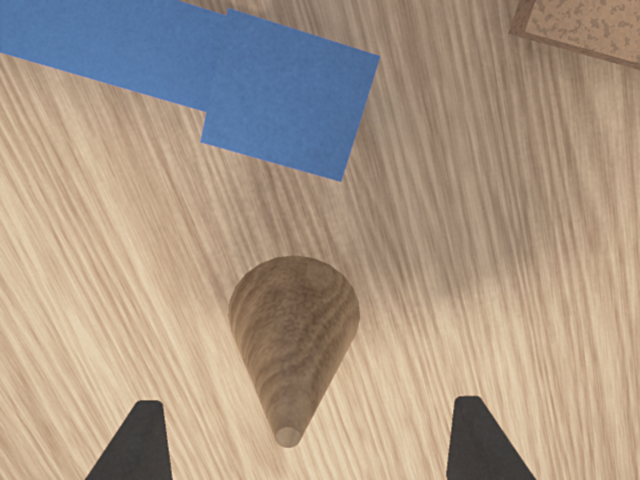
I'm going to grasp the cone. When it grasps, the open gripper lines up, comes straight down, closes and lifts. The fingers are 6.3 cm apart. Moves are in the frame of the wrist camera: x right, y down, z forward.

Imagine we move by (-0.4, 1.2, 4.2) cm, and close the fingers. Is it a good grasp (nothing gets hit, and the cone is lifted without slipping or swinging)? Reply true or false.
false

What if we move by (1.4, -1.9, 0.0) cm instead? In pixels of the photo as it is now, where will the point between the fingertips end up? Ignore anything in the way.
(373, 358)

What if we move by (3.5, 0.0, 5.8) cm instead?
(416, 371)
